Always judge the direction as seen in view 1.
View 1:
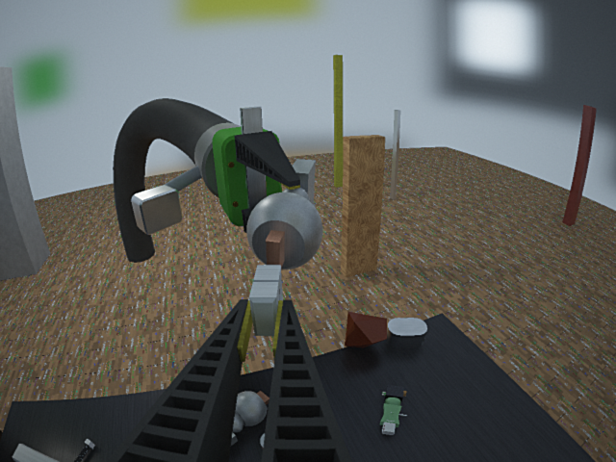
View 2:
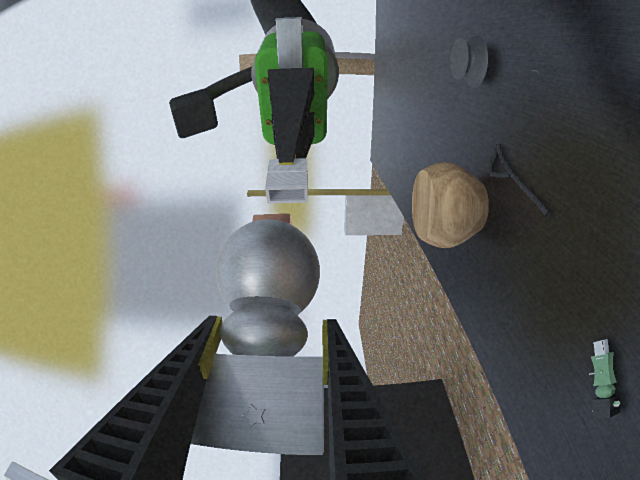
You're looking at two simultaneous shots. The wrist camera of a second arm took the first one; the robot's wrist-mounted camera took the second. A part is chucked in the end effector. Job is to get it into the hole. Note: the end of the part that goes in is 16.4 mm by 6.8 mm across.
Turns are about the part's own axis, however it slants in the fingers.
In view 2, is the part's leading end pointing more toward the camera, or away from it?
away
